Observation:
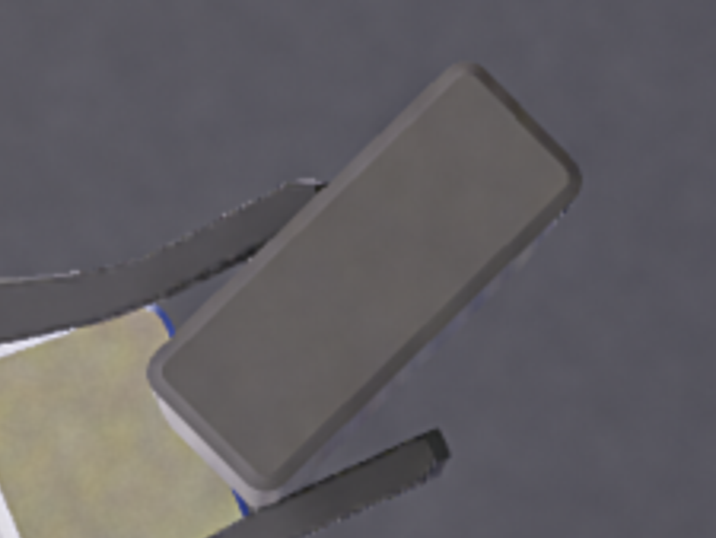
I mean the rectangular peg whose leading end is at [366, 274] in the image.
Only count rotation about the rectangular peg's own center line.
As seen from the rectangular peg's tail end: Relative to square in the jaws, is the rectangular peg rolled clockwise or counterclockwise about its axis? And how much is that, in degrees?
Clockwise, 21°
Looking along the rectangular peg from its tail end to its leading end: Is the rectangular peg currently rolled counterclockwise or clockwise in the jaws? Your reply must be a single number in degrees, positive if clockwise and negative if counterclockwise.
21
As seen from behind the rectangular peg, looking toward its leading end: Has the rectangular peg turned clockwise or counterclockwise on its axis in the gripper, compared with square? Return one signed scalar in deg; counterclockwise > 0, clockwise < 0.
-21
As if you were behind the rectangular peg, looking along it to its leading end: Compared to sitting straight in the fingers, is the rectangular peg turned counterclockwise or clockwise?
Clockwise
